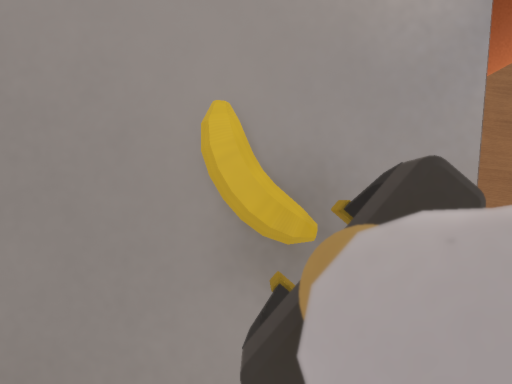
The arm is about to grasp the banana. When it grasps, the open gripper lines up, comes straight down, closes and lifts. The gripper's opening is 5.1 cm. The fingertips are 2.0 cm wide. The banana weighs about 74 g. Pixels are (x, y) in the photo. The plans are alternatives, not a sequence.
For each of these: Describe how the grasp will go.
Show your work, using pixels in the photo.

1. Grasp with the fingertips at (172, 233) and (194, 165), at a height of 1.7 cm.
Way in: a finger hits the banana at (211, 157).
Answer: A finger hits the banana on the way in.

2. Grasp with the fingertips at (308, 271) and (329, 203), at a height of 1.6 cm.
Way in: clear.
The fingers overlap it by 0.2 cm from their tips.
They meet a corner or a slope.
That's too steep for friction to hold.
Answer: It slips out of the fingers as they lift.
